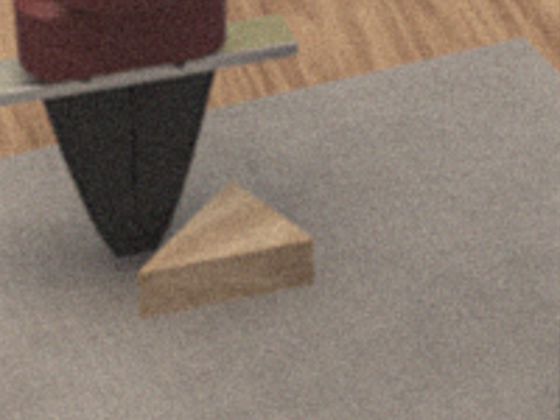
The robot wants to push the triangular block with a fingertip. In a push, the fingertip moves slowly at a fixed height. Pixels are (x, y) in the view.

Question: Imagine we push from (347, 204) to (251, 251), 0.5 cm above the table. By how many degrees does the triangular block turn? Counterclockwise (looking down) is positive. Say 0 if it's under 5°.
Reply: 0
